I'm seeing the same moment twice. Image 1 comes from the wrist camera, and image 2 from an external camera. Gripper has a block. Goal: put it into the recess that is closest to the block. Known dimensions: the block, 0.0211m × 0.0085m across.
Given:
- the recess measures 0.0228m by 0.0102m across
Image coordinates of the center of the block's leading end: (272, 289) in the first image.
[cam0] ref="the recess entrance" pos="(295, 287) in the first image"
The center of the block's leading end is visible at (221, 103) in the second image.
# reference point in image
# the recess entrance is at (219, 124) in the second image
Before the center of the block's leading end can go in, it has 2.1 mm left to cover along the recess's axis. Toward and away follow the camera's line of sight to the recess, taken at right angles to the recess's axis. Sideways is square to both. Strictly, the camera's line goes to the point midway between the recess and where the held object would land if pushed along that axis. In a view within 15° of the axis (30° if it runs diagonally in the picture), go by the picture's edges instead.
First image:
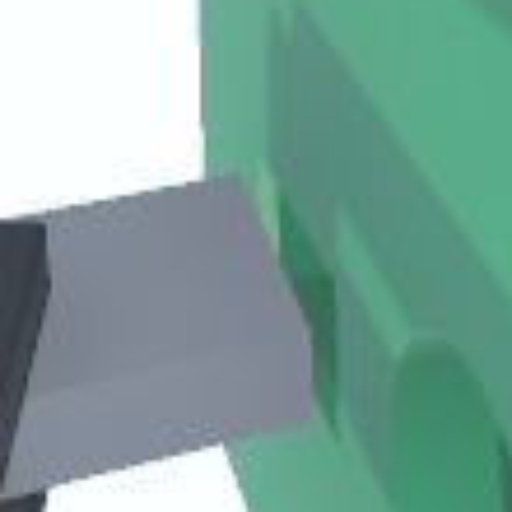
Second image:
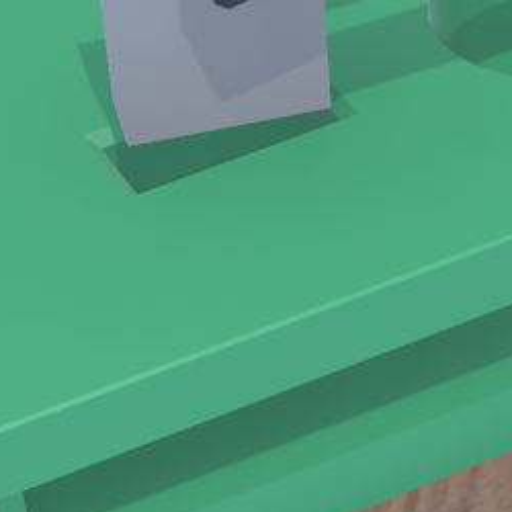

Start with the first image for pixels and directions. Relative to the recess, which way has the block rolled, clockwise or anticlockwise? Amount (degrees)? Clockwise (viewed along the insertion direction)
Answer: 12.0° clockwise
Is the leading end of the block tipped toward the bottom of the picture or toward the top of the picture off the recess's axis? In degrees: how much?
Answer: 3.2° up
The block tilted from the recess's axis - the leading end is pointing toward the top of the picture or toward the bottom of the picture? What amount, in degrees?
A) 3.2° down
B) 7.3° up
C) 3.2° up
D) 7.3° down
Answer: C
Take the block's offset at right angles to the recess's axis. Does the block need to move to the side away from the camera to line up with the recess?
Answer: Yes
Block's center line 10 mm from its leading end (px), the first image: (153, 316)
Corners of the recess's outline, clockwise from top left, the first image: (262, 175), (331, 291), (333, 418), (264, 283)
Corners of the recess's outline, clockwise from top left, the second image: (99, 137), (298, 65), (340, 111), (136, 185)
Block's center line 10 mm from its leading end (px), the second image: (213, 21)
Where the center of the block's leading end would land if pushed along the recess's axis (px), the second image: (223, 120)
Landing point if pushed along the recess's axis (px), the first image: (297, 285)
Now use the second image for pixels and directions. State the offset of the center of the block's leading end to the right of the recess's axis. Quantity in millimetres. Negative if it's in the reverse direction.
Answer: 0
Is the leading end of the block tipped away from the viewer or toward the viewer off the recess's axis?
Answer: Away
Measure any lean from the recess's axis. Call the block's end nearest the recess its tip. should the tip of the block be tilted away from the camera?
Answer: no
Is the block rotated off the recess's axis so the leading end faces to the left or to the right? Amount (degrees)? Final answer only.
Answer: 2.7° left
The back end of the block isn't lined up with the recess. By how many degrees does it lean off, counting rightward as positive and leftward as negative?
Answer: +2.7°
